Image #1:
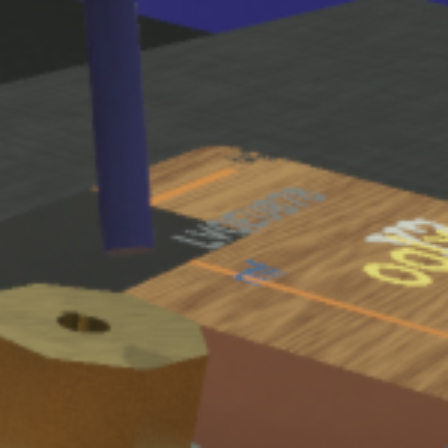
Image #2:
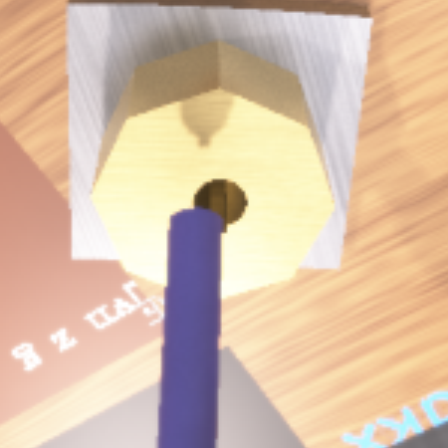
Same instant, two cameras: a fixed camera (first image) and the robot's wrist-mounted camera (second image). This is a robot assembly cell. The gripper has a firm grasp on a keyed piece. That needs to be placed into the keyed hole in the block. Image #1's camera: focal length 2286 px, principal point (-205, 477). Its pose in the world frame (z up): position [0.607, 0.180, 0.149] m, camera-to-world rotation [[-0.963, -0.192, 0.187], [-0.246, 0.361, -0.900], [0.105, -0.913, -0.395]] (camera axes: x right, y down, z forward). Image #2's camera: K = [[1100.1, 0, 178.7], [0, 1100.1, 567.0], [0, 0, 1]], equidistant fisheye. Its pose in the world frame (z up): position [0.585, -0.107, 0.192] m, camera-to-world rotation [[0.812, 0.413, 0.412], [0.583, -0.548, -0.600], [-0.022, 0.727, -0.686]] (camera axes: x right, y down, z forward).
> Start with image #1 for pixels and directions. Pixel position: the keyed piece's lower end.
(128, 251)
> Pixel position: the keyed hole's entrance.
(83, 323)
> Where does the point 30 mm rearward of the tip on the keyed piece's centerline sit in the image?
(114, 66)
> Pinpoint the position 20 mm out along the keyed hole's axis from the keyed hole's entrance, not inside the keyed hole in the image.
(102, 205)
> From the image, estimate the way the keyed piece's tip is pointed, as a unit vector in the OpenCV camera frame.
[0.06, 1.00, -0.06]
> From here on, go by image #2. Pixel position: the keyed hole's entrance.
(220, 202)
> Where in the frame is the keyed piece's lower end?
(195, 222)
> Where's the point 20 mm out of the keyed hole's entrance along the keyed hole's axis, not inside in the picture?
(221, 265)
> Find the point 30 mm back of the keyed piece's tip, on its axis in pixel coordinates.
(188, 403)
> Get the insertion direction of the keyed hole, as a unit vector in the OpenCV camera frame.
[0.02, -0.73, 0.69]
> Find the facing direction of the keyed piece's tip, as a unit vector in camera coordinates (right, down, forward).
[0.04, -0.97, 0.25]
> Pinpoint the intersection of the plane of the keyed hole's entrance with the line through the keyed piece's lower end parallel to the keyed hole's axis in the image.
(196, 183)
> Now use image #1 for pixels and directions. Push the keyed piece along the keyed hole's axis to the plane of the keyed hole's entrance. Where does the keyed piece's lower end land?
(114, 330)
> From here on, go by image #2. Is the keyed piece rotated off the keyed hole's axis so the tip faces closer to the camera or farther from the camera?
closer
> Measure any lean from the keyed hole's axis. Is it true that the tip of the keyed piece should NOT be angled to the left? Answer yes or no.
no
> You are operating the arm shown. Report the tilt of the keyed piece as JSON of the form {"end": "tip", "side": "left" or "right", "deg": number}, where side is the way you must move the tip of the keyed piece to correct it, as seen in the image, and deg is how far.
{"end": "tip", "side": "left", "deg": 2}
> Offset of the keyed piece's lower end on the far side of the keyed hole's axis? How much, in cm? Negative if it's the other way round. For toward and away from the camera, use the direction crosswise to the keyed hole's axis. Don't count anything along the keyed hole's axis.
-0.36
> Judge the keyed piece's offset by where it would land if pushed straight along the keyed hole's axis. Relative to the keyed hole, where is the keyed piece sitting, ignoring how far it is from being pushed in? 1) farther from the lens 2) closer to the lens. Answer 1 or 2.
2
